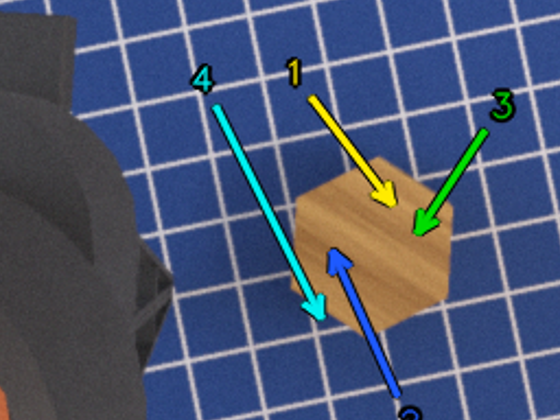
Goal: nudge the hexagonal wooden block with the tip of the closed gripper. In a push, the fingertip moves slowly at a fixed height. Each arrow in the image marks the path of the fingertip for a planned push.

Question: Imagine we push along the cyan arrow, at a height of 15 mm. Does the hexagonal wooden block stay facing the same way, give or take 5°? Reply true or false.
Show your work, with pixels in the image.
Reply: The push goes from (216, 107) to (320, 316).
In the image, it goes mostly down.
The center of mass is at (373, 242).
The push's line passes left of the center of mass.
Pushing down, left of the center of mass, turns it counterclockwise.
Answer: false
